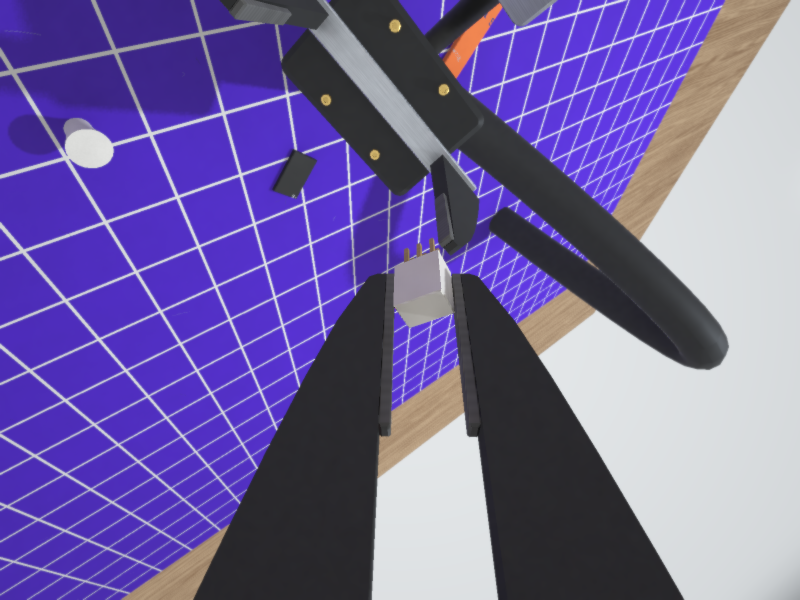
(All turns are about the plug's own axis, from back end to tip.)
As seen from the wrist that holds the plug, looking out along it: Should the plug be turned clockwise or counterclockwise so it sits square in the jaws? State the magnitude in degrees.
clockwise, 26.2°
